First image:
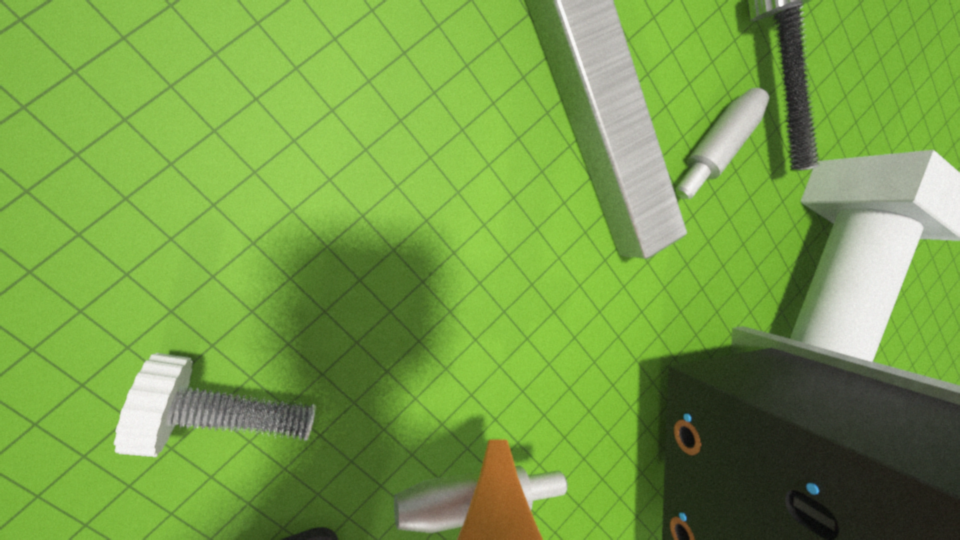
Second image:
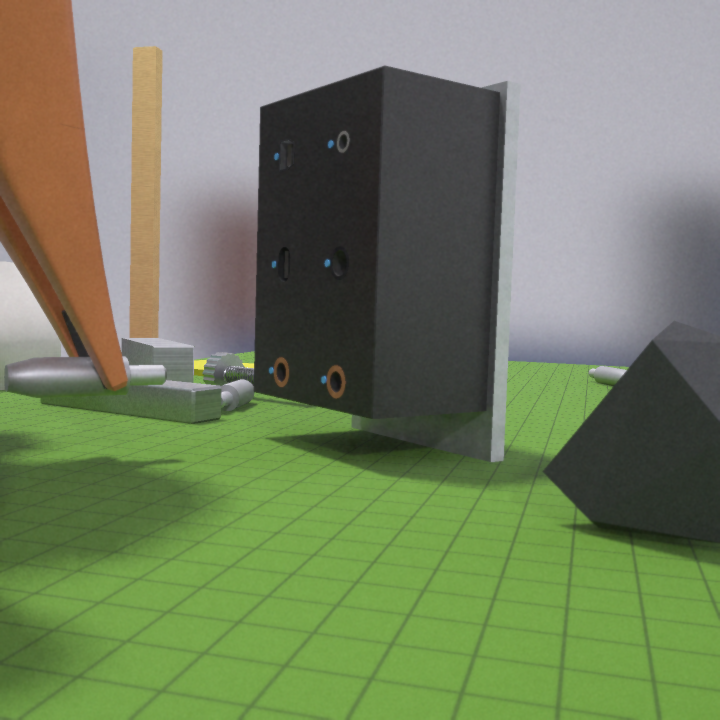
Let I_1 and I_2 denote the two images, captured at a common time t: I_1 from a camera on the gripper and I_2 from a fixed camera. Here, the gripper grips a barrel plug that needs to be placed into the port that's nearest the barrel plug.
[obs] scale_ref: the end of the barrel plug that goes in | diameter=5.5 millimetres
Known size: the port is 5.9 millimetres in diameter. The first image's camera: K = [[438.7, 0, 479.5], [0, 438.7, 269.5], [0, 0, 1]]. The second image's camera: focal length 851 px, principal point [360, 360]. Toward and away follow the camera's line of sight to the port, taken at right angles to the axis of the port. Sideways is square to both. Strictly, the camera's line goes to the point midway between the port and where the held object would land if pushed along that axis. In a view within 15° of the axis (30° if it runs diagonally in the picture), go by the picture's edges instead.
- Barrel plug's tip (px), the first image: [563, 481]
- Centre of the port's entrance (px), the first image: [686, 437]
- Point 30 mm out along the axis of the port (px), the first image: [593, 460]
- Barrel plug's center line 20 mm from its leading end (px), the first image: [487, 495]
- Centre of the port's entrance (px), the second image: [281, 372]
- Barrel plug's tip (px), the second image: [164, 374]
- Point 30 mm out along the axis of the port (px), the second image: [190, 374]
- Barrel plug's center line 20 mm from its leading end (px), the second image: [90, 376]
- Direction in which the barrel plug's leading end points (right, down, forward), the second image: [0.86, -0.01, 0.52]
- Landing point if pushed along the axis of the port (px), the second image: [286, 371]
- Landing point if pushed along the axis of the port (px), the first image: [688, 449]
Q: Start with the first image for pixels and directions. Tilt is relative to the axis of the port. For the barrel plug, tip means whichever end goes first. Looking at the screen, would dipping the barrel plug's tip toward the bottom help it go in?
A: No
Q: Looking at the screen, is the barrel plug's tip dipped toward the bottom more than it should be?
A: Yes
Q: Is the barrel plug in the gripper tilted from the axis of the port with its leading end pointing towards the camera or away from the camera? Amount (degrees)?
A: 2.7° away
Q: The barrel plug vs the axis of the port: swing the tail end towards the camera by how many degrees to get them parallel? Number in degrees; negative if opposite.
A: -2.7
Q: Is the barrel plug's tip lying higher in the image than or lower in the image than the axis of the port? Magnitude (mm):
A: 3 mm lower
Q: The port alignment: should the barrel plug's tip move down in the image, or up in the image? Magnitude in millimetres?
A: 3 mm up
